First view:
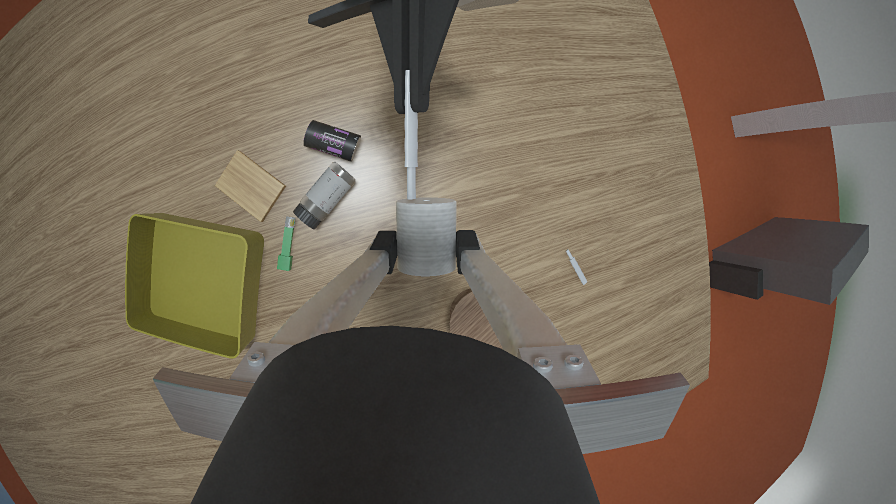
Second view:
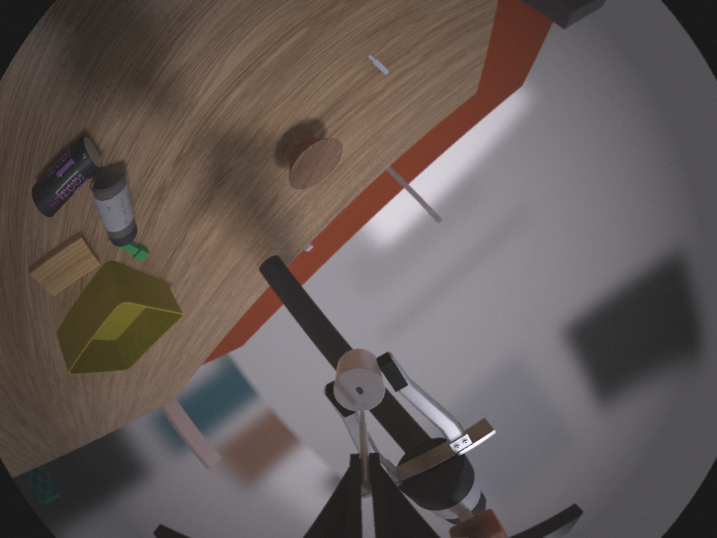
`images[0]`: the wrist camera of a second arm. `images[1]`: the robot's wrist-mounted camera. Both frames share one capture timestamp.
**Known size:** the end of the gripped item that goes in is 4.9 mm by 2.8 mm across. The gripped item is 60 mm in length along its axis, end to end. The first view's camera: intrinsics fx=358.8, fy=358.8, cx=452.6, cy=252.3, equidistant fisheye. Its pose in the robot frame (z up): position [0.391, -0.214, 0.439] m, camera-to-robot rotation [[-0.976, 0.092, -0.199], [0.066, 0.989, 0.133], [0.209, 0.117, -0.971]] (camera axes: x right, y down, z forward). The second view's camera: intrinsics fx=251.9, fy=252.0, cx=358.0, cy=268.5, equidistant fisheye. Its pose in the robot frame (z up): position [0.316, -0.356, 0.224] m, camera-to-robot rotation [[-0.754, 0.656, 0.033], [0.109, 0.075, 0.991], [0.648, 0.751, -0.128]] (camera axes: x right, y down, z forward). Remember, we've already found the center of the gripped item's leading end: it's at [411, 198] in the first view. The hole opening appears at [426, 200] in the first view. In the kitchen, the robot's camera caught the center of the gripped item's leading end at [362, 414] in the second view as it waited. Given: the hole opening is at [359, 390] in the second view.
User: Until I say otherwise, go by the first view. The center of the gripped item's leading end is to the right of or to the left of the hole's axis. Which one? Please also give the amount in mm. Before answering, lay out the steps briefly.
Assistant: Tip at [411, 198], hole at [426, 200]
Gap along the axis ≈ 2.3 mm
Pushed straight in, it lands at [411, 203]
Its miss has a component of 15.0 px left
Scale that way ≈ 2.07 px/mm
Offset = 15.0 / 2.07 = 7.2 mm
Answer: left, 7.2 mm
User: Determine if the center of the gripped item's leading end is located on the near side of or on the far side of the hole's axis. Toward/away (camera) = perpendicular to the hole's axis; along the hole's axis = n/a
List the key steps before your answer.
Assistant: The first view: tip at [411, 198], hole at [426, 200]
The second view: tip at [362, 414], hole at [359, 390]
Let g be the gap along the axis, d the offset away from the first view's camera, and s the offset to the right in the first view
s ≈ -7.2 mm
In the first view it looks 0.8 mm out along the axis: 0.99 g + 0.11 d = 0.8
In the second view it looks 14.7 mm out along the axis: 0.46 g - 0.75 d - 0.47 s = 14.7
Solving: g = 2.3 mm, d = -13.7 mm
Answer: near side
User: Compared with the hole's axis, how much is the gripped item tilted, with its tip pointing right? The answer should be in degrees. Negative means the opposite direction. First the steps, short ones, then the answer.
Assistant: Tip at [411, 198]
30 mm back along its center line: [411, 134]
If it were straight, that would be at [411, 134]
The difference has a component of 0.0 px left
At about 2.2 px/mm, that's 0.0 / 2.2 = 0.0 mm
Its rear end leans asin(0.0 / 30) = 0° that way
Answer: 0
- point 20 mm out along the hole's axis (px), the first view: [426, 160]
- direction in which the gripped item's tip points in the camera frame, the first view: [-0.01, 0.97, 0.25]
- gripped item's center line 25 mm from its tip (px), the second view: [363, 438]
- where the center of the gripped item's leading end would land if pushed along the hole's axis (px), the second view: [362, 412]
